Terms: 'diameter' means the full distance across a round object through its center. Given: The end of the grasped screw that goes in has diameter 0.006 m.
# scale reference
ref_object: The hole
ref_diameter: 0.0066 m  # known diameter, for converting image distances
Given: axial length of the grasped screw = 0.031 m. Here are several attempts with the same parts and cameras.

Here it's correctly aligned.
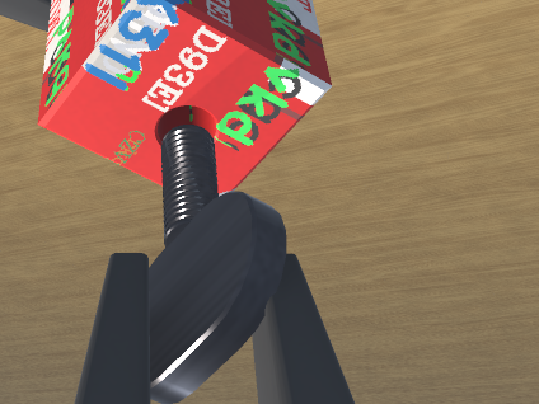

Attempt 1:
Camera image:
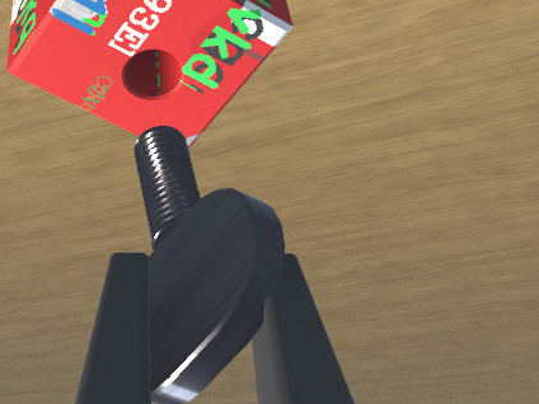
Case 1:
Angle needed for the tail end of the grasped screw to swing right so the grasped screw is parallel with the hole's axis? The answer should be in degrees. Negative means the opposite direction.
-5
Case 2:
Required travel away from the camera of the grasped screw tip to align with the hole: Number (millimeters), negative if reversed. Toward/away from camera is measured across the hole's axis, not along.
-3

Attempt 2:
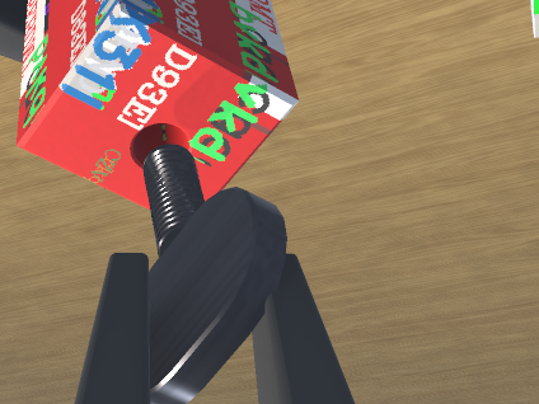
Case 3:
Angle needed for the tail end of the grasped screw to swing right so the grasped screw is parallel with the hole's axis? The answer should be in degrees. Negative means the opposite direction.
-3
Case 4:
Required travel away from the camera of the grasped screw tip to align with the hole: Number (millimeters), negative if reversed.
1

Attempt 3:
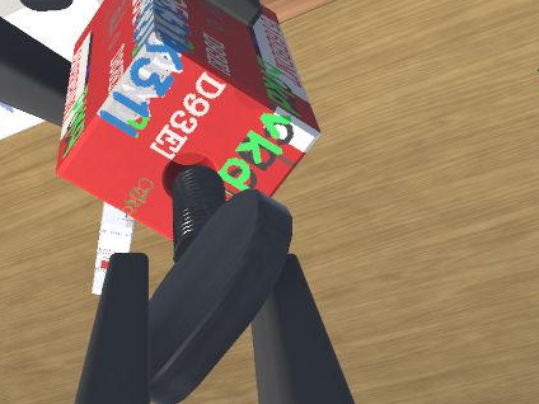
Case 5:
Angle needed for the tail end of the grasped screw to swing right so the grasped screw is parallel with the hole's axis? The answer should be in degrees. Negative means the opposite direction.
2
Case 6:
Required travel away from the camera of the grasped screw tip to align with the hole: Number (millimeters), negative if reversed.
4

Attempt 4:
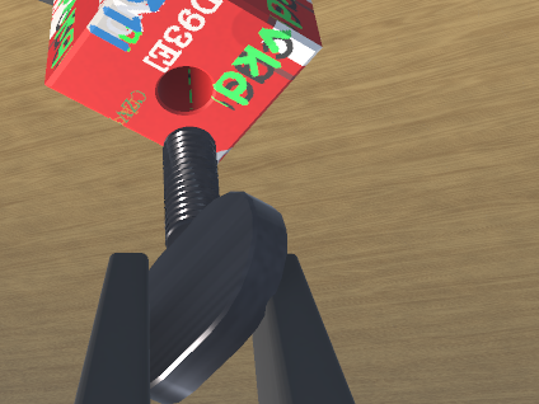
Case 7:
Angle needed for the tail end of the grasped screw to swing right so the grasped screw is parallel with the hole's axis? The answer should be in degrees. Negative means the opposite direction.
0
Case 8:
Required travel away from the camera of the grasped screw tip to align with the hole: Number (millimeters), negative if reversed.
0
